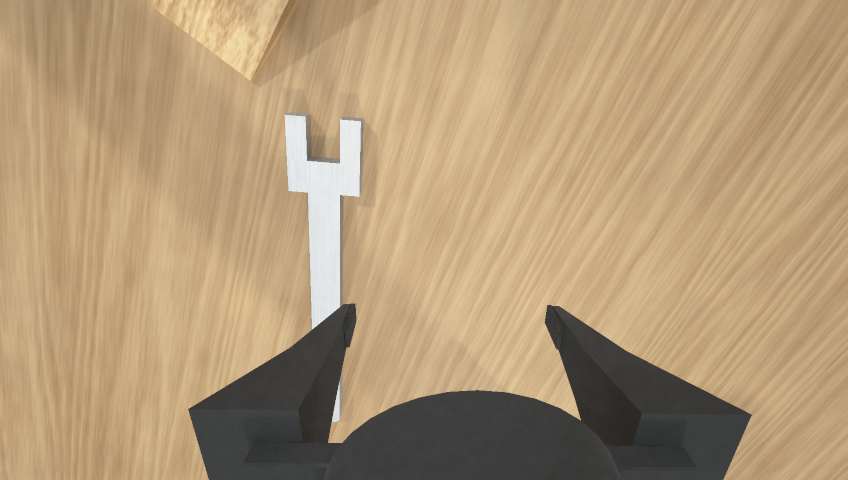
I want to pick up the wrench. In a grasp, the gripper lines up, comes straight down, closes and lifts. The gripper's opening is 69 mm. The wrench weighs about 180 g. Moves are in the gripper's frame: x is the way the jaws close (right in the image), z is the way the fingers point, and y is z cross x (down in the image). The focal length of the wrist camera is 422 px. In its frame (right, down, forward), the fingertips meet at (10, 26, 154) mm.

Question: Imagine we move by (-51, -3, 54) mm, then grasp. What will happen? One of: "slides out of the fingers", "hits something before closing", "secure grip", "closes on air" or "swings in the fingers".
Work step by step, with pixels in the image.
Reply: Open fingertips: (265, 241) and (410, 243)
Their height above the table: 4 mm
Way in: clear.
The fingers overlap it by 4 mm from their tips.
Width at the pads: 15 mm
Once gripped, the pads press on it about 5° from head-on.
Weight: about 180 g
Center of mass: (327, 277), 19 mm horizontally from the middle of where it's gripped
The pads can hold that.
Answer: secure grip

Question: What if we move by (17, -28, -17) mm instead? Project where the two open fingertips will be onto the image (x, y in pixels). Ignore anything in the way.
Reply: (399, 267) and (629, 269)
